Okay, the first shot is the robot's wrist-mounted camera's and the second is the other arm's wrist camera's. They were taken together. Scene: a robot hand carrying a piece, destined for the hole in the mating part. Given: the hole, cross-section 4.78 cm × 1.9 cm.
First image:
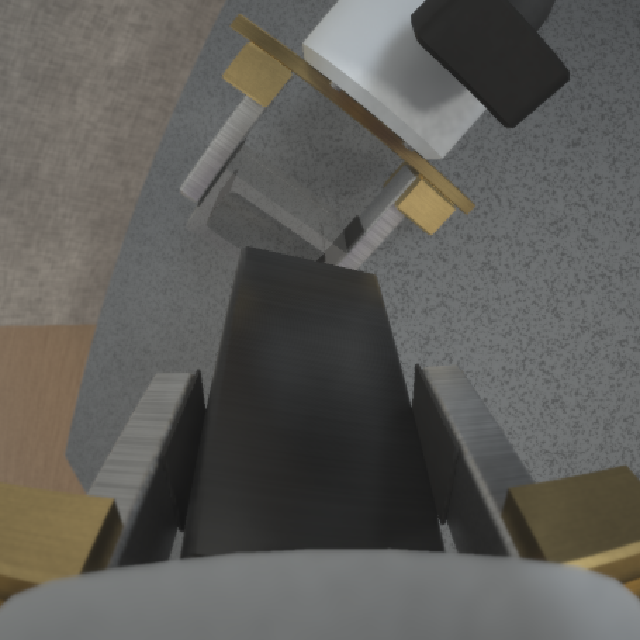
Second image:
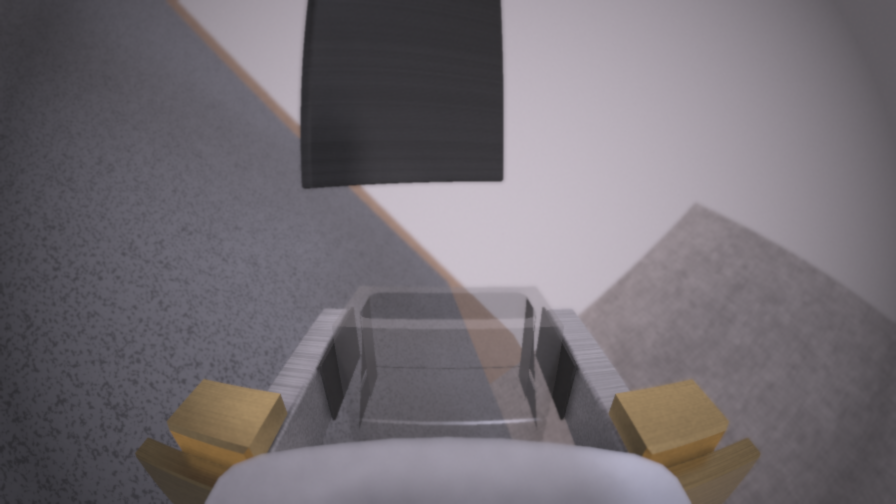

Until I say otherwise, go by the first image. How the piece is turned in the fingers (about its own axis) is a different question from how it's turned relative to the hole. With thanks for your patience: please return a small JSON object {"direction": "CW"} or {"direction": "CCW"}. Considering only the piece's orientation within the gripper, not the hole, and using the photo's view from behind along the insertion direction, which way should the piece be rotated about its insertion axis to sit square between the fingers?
{"direction": "CCW"}
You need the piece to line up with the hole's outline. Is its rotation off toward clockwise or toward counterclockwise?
It's off toward counterclockwise.
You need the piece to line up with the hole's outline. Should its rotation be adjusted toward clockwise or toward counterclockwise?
It should be adjusted toward clockwise.
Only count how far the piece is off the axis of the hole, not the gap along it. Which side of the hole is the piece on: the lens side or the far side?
the lens side
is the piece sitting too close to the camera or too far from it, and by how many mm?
too close to the camera, 3.2 mm
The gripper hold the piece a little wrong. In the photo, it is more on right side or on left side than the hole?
Right side
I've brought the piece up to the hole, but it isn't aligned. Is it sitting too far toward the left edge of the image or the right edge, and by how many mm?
The right edge, 14.5 mm
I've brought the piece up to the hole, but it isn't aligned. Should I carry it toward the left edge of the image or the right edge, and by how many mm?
The left edge, 14.5 mm
